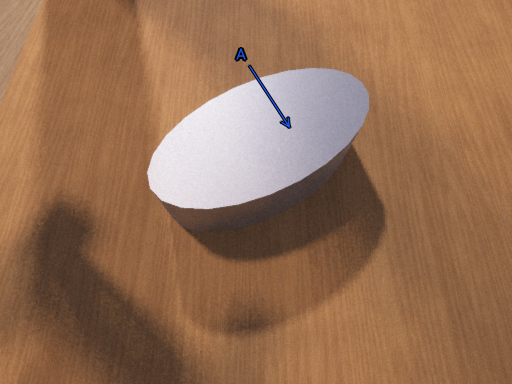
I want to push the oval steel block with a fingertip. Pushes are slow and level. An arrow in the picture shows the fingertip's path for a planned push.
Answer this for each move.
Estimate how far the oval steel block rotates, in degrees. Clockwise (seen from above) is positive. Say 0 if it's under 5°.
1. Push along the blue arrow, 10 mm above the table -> 21
